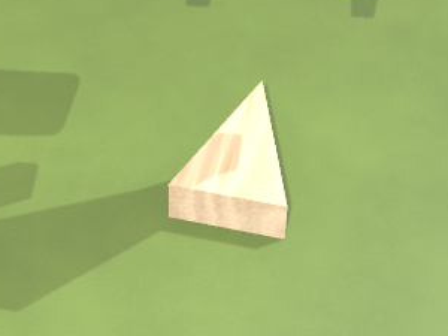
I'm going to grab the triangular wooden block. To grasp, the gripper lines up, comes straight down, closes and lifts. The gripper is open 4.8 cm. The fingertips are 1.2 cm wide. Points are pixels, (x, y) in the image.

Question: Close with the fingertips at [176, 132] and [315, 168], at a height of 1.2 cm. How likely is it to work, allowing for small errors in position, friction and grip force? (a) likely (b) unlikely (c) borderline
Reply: a
